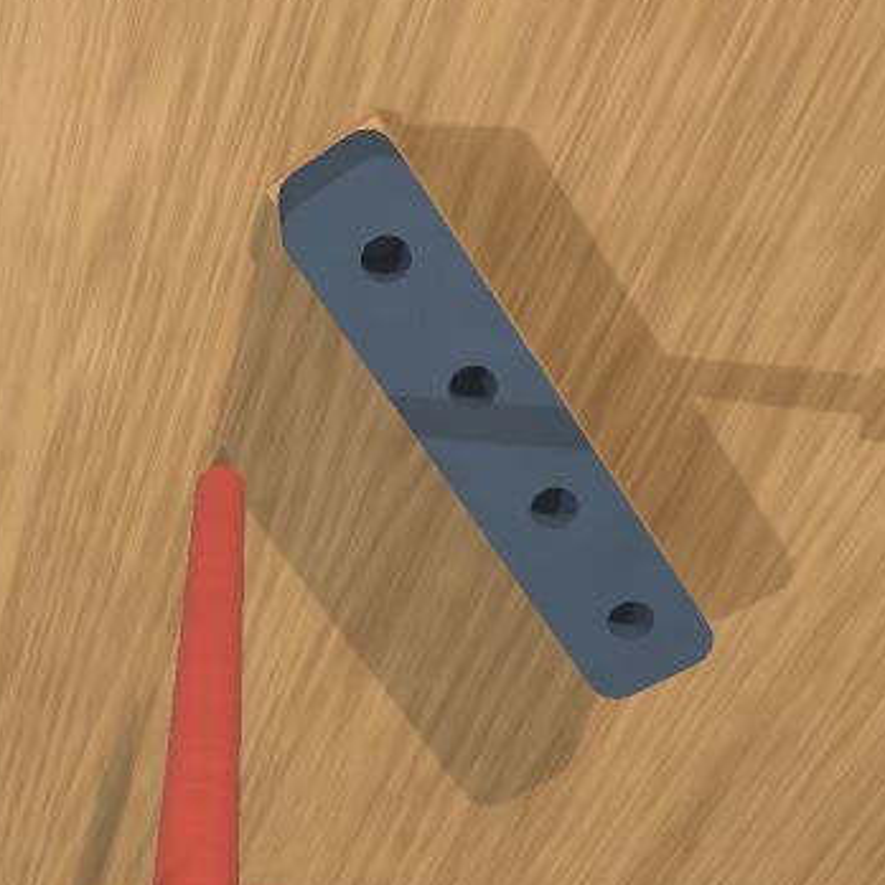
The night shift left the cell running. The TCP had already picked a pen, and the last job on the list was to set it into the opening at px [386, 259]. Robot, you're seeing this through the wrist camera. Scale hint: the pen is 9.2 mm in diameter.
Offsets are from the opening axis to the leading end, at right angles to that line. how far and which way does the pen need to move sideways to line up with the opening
37.7 mm right
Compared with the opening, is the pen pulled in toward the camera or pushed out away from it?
Pushed out
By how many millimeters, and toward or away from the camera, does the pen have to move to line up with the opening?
27.8 mm toward the camera.
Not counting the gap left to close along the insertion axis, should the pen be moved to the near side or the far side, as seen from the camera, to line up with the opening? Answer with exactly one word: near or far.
near
